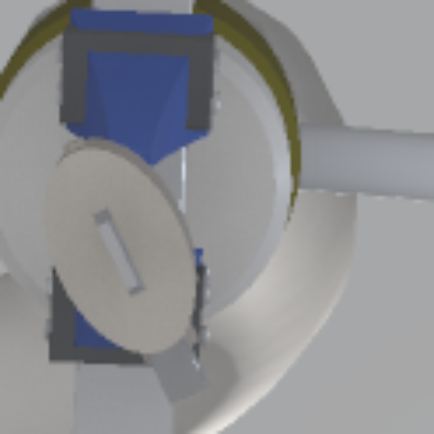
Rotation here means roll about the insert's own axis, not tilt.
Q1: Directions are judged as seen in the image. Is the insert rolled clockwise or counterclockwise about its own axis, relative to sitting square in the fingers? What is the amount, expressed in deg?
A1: 28 deg counterclockwise
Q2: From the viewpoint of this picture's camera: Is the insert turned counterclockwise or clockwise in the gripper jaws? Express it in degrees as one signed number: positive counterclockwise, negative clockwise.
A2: 28
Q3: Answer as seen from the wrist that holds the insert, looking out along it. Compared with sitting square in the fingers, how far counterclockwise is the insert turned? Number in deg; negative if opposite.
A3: -28
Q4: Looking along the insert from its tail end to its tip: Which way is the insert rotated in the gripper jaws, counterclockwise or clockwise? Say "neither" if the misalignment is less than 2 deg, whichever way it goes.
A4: Clockwise
